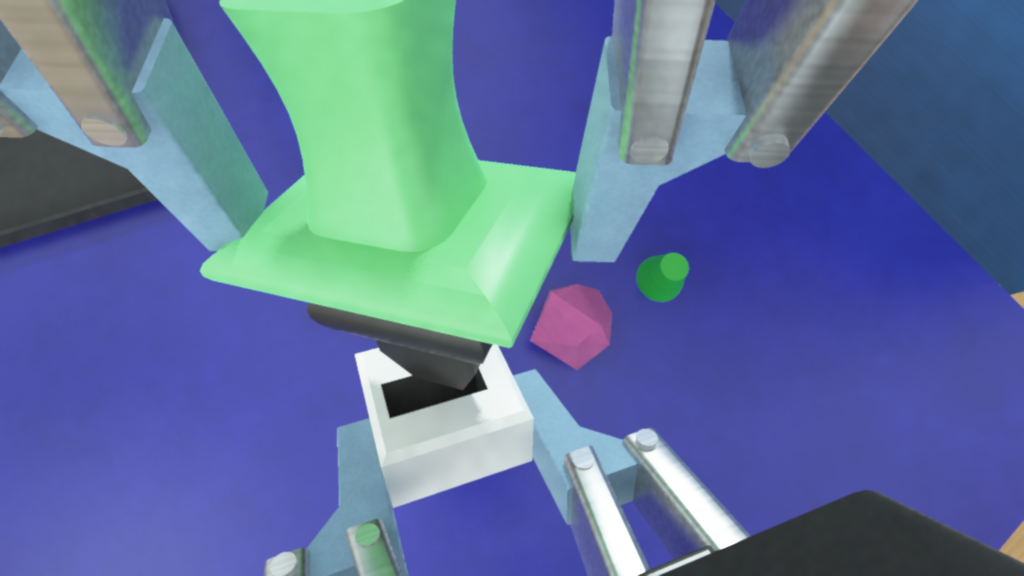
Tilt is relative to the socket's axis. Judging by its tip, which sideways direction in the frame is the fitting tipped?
Right
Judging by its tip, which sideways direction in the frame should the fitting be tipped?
Left
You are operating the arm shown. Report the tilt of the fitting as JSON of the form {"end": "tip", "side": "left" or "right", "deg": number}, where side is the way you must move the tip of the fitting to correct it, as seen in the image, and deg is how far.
{"end": "tip", "side": "left", "deg": 4}
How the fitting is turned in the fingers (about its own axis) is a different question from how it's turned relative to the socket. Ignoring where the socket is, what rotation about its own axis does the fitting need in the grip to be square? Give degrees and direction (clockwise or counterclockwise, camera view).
21° counterclockwise
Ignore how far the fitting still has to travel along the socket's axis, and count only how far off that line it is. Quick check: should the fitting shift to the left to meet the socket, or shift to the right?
It should shift to the left.
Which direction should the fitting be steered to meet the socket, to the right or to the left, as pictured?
It should be steered to the left.
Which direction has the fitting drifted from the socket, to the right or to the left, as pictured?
It has drifted to the right.
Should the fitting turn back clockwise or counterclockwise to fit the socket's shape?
counterclockwise
